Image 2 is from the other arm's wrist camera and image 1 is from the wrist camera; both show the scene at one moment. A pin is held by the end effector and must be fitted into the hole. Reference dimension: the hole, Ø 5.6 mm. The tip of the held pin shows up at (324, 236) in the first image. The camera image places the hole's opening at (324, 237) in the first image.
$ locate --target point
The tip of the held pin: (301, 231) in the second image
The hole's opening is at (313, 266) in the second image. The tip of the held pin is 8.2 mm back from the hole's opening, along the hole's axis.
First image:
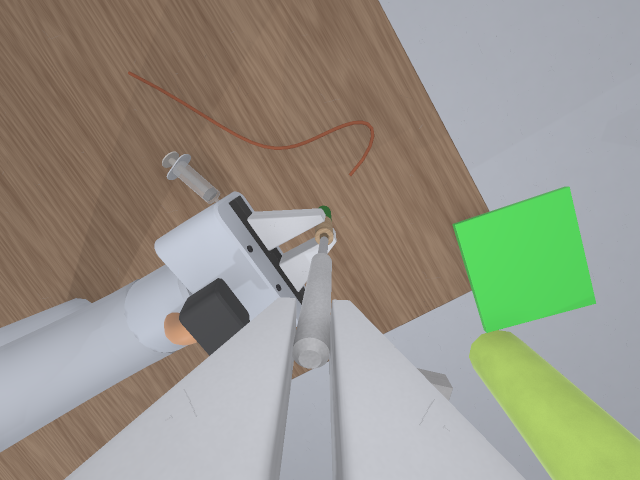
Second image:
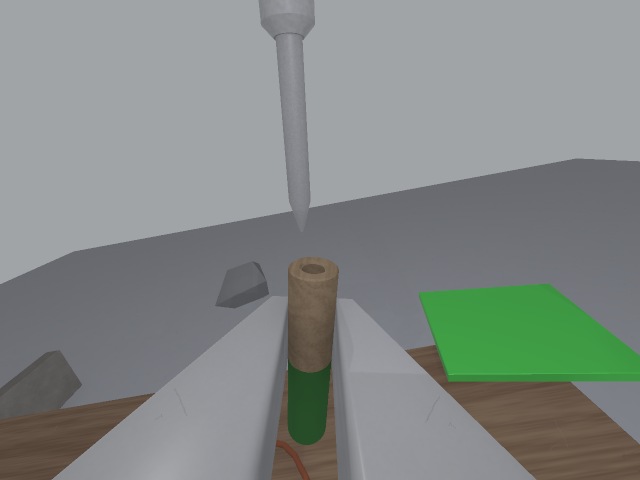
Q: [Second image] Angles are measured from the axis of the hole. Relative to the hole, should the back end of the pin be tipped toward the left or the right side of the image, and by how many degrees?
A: Toward the right side, 5 degrees
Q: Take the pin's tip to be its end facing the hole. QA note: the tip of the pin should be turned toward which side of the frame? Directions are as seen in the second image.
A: Left
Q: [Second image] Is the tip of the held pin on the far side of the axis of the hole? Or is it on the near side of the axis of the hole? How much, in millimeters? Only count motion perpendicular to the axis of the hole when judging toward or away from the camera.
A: far side, 2.1 mm
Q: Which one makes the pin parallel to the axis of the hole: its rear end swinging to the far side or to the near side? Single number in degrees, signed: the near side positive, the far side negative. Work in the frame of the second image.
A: 0
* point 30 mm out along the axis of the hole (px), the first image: (324, 258)
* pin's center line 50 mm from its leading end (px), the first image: (320, 272)
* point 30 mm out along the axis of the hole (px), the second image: (319, 131)
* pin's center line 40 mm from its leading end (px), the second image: (287, 20)
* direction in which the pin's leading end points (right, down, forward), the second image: [0.04, 0.93, 0.37]
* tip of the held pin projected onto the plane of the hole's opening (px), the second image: (301, 262)
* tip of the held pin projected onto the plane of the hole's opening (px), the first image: (324, 232)
